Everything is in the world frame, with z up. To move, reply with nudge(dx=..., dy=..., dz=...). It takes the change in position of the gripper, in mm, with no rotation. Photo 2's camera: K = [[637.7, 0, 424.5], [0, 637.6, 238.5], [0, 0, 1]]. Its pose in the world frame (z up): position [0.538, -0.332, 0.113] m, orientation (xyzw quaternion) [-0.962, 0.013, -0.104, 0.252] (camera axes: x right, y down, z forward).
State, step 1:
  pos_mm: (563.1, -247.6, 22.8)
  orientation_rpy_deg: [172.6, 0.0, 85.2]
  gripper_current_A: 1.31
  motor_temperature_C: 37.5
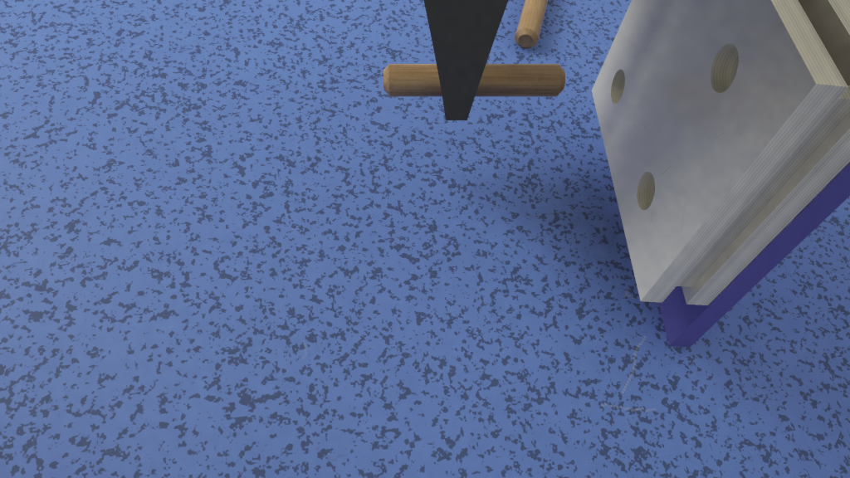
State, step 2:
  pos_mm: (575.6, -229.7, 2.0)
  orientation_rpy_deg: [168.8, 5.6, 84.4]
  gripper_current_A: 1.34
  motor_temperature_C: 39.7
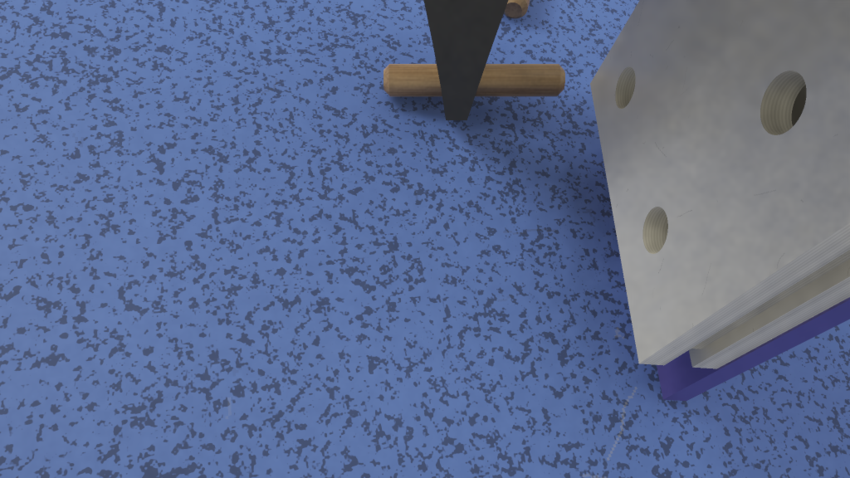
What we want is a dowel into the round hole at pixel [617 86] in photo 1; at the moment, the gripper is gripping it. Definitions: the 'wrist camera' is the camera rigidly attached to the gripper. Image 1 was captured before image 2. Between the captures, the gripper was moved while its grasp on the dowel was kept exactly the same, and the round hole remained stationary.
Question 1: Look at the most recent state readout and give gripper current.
1.34 A
